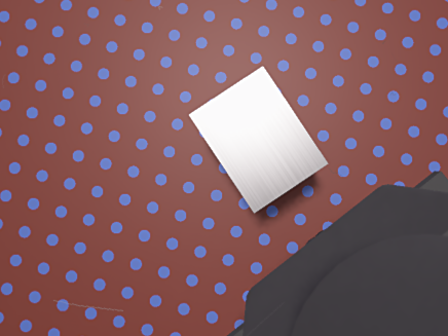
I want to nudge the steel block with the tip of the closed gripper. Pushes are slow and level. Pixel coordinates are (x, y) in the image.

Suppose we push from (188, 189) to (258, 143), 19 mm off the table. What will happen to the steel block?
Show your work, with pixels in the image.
In the image, it goes mostly right.
The center of mass is at (258, 142).
The push's line passes through the center of mass.
Pushing right, through the center of mass, slides it with almost no turn.
Answer: It slides along with almost no turn.
